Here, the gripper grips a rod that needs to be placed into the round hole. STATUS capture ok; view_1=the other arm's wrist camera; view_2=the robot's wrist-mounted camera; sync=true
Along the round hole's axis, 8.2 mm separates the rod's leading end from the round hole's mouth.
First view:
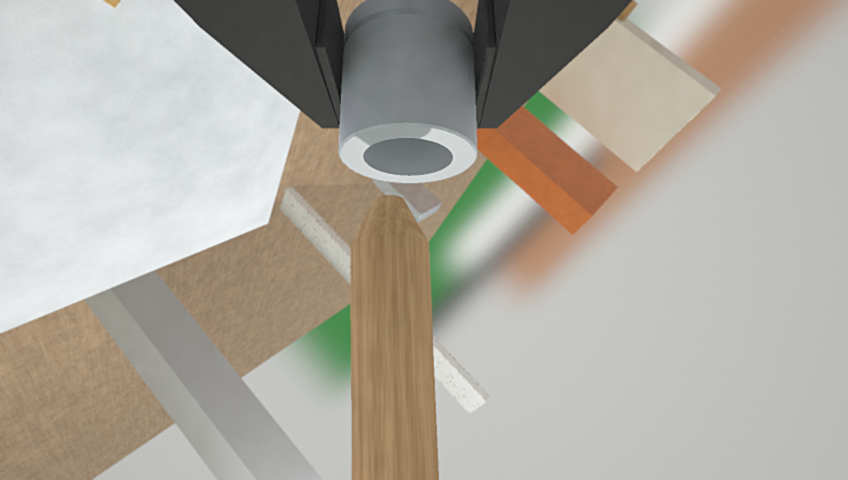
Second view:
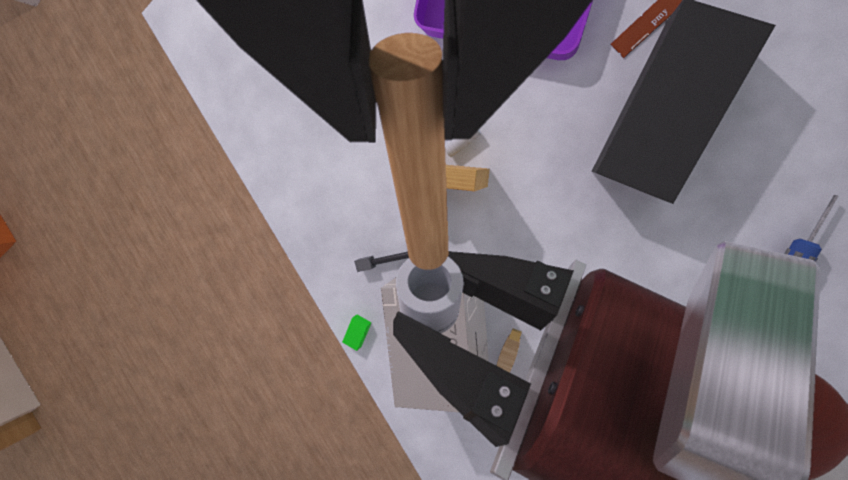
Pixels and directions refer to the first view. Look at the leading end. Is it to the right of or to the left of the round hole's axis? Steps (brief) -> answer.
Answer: Leading end at x=388, y=199, round hole at x=408, y=158
Gap along the axis ≈ 8.2 mm
Pushed straight in, it lands at x=389, y=162
Its miss has a component of 18.7 px to the left
Scale that way ≈ 4.84 px/mm
Offset = 18.7 / 4.84 = 3.9 mm
Answer: Left

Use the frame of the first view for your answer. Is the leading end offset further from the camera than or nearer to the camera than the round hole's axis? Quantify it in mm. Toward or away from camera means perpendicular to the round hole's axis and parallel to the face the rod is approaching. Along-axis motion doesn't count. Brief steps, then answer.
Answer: The first view: leading end at x=388, y=199, round hole at x=408, y=158
The second view: leading end at x=429, y=262, round hole at x=429, y=281
Let g be the gap along the axis, d the offset away from the first view's camera, and s the offset to the right in the first view
s ≈ -3.9 mm
In the first view it looks 8.3 mm out along the axis: 0.91 g + 0.41 d + 0.01 s = 8.3
In the second view it looks 0.2 mm across the axis (right is positive): -0.86 d - 0.51 s = 0.2
Solving: g = 8.2 mm, d = 2.1 mm
Answer: Further, 2.1 mm

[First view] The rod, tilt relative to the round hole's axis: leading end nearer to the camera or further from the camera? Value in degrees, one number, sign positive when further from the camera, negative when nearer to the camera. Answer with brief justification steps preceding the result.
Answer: If it were straight, the rod would be seen about 71° from end-on
It's seen about 73° from end-on
Its back end leans 73 - 71 = 2° further from the camera, so its leading end points nearer to the camera
Answer: -2

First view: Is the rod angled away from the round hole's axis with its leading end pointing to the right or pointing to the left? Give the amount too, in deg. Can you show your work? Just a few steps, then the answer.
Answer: Leading end at x=388, y=199
50 mm back along its center line: x=395, y=464
If it were straight, that would be at x=383, y=467
The difference has a component of 11.5 px to the right
At about 5.59 px/mm, that's 11.5 / 5.59 = 2.1 mm
Its back end leans asin(2.1 / 50) = 2° that way, so its leading end points to the left
Answer: Left, 2 degrees
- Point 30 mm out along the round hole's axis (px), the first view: x=407, y=306
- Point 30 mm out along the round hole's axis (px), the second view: x=429, y=244
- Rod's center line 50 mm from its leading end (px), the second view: x=420, y=188
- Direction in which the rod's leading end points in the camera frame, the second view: [0.07, 0.50, 0.87]
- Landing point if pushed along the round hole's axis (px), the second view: x=429, y=271
